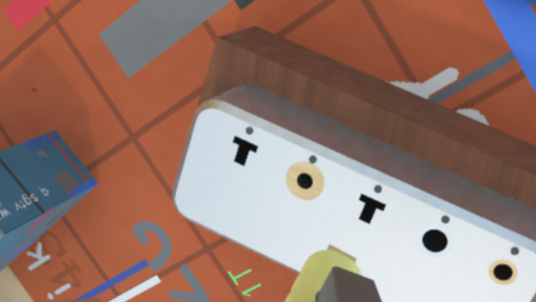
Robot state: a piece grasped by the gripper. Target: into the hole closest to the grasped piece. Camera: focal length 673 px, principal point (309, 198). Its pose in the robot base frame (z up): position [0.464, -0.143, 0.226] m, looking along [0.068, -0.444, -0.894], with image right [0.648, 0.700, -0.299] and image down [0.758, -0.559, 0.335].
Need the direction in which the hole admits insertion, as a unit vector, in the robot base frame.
[0.00, 0.00, -1.00]
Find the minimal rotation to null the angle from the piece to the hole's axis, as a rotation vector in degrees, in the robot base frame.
[10, -1, 0]
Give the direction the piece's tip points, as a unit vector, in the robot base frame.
[-0.01, -0.18, -0.98]
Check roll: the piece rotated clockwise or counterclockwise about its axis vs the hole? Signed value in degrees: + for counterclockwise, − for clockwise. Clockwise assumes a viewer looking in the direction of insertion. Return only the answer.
-5
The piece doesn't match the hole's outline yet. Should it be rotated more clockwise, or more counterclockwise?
It should be rotated more counterclockwise.
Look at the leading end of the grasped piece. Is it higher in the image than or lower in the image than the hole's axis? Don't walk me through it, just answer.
Lower
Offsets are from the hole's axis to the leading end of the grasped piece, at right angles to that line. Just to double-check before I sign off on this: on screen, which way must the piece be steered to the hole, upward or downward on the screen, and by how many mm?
Upward, 1.9 mm
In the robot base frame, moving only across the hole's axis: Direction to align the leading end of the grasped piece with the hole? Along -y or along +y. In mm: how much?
+y, 1.9 mm
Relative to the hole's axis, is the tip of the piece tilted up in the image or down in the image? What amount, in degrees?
Down, 6 deg
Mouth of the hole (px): (368, 210)
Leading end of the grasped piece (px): (336, 263)
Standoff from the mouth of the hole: 26.8 mm
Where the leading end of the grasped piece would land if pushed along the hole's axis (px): (365, 217)
